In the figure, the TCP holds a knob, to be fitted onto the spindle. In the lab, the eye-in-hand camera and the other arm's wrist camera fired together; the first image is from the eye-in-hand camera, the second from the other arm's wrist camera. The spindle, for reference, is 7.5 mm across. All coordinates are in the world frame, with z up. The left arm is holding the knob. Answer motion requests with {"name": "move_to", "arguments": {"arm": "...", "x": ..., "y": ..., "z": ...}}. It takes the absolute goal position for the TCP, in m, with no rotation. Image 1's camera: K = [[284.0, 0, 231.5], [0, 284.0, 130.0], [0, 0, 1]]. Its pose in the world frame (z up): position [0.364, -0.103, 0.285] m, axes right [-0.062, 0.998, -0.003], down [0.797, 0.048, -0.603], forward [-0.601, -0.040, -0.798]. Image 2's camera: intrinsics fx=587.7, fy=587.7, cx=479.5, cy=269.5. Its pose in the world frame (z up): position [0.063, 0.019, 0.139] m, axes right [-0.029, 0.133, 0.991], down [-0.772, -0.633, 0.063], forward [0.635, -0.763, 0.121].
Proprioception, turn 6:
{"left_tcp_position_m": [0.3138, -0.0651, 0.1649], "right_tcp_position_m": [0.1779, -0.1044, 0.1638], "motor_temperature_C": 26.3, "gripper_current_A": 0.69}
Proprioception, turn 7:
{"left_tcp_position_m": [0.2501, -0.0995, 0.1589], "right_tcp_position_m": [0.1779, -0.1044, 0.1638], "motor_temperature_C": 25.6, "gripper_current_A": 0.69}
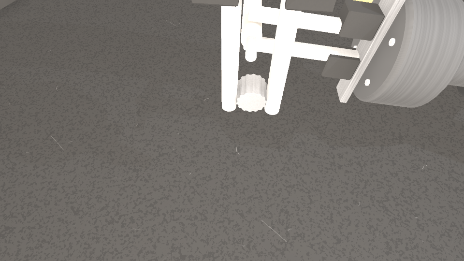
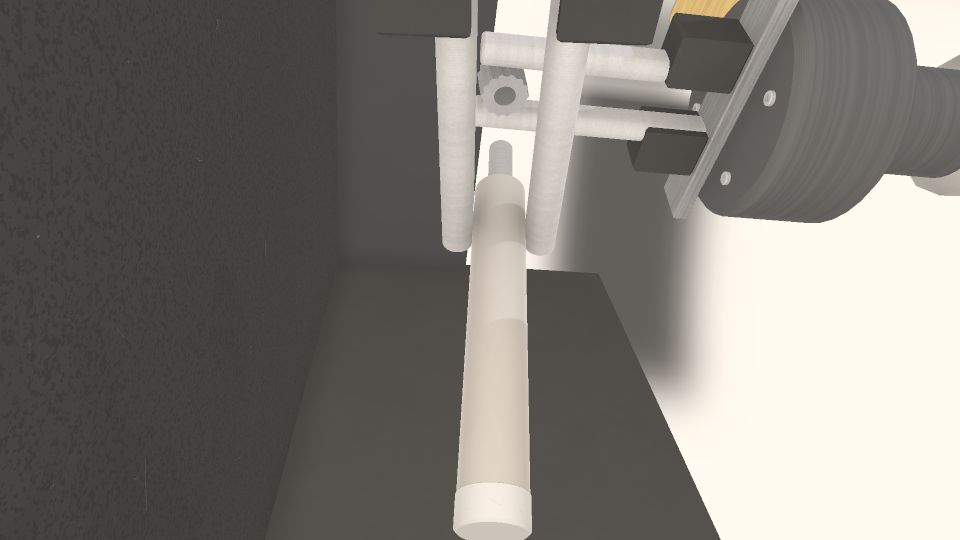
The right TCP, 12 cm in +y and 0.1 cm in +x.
{"name": "move_to", "arguments": {"arm": "right", "x": 0.1789, "y": 0.0156, "z": 0.1638}}

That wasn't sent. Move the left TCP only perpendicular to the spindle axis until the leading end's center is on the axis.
{"name": "move_to", "arguments": {"arm": "left", "x": 0.2502, "y": -0.1006, "z": 0.1580}}
